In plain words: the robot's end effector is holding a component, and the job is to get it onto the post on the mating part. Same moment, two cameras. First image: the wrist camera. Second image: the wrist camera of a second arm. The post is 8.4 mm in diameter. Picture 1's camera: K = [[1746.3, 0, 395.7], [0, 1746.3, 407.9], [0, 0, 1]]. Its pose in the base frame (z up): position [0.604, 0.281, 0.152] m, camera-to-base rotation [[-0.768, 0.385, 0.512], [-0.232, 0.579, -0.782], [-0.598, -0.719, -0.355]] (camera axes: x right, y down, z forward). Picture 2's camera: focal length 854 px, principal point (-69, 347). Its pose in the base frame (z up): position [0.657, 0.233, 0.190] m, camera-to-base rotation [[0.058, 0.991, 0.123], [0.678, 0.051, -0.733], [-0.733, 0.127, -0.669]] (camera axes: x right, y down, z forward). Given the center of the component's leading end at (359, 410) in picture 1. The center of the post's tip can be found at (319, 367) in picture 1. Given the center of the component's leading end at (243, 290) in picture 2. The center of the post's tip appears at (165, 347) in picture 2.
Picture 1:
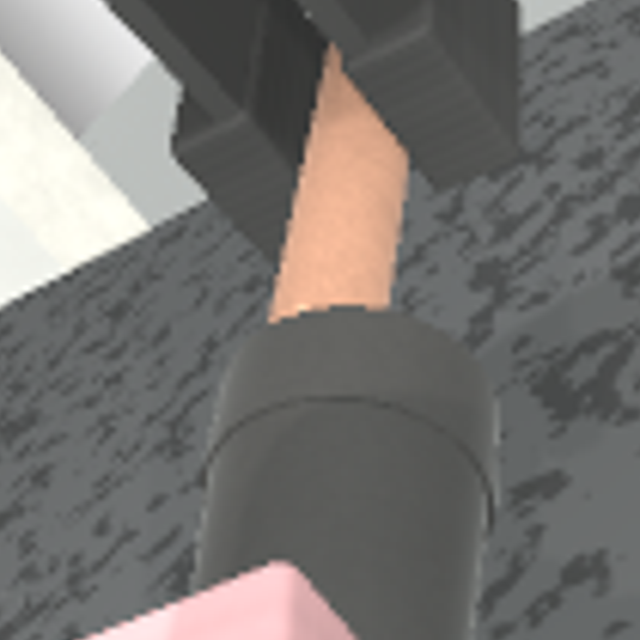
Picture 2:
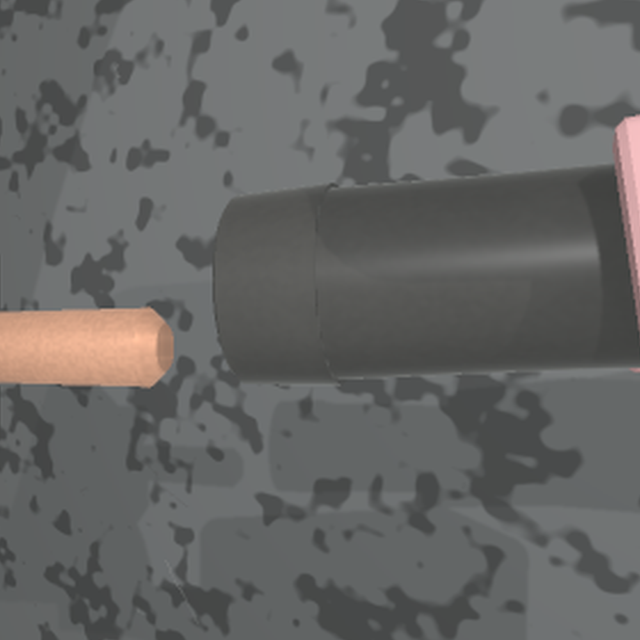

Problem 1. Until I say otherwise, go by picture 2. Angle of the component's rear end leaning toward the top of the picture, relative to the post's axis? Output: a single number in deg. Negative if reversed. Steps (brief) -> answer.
Leading end at (243, 290)
20 mm back along its center line: (489, 274)
If it were straight, that would be at (489, 280)
The difference has a component of 6.1 px toward the top of the picture
At about 12.12 px/mm, that's 6.1 / 12.12 = 0.5 mm
Its rear end leans asin(0.5 / 20) = 1° that way, so its leading end points toward the bottom of the picture
Answer: 1
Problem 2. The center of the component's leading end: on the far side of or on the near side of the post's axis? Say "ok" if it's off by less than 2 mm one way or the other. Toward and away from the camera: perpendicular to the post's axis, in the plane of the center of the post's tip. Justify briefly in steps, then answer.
Picture 2: leading end at (243, 290), post at (165, 347)
Picture 1: leading end at (359, 410), post at (319, 367)
Let g be the gap along the axis, d the offset away from picture 2's camera, and s the offset downward in picture 2
s ≈ -5.6 mm
In picture 2 it looks 7.3 mm out along the axis: 0.93 g + 0.36 d + 0.01 s = 7.3
In picture 1 it looks 3.1 mm across the axis (right is positive): 0.68 d - 0.73 s = 3.1
Solving: g = 8.5 mm, d = -1.5 mm
Answer: ok
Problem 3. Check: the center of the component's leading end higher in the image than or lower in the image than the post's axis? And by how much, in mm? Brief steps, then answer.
Leading end at (243, 290), post at (165, 347)
Gap along the axis ≈ 8.4 mm
Pushed straight on, it lands at (159, 293)
Its miss has a component of 54.1 px toward the top of the picture
Scale that way ≈ 9.67 px/mm
Offset = 54.1 / 9.67 = 5.6 mm
Answer: higher, 5.6 mm
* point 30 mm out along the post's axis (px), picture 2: (513, 347)
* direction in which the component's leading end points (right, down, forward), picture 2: [-0.80, 0.02, 0.60]
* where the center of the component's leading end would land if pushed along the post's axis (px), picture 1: (372, 324)
